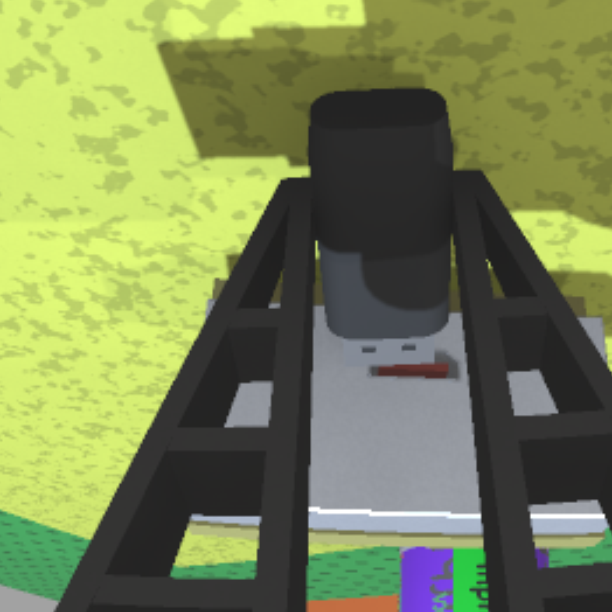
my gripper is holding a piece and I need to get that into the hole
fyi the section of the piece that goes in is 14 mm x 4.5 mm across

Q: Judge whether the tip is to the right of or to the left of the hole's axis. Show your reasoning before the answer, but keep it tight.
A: Tip at (389, 355), hole at (414, 364)
Gap along the axis ≈ 1.2 mm
Pushed straight in, it lands at (388, 358)
Its miss has a component of 26.8 px to the left
Scale that way ≈ 6.23 px/mm
Offset = 26.8 / 6.23 = 4.3 mm
Answer: Left
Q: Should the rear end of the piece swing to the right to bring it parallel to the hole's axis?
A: Yes
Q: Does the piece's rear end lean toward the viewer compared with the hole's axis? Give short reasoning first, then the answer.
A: Tip at (389, 355)
30 mm back along its center line: (383, 212)
If it were straight, that would be at (409, 258)
The difference has a component of 43.5 px away from the viewer
At about 6.32 px/mm, that's 43.5 / 6.32 = 6.9 mm
Its rear end leans asin(6.9 / 30) = 13° that way, so its tip points toward the viewer
Answer: No
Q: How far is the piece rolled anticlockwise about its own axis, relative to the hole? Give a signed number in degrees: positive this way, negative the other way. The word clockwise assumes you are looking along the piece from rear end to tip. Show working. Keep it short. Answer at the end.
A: Across its tip, its midline runs from (345, 356) to (433, 353)
Matched to the hole, that would run from (345, 355) to (433, 354)
So it's rolled about 2° anticlockwise
Answer: +2
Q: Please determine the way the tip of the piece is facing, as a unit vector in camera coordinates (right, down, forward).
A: [0.07, 0.76, 0.65]
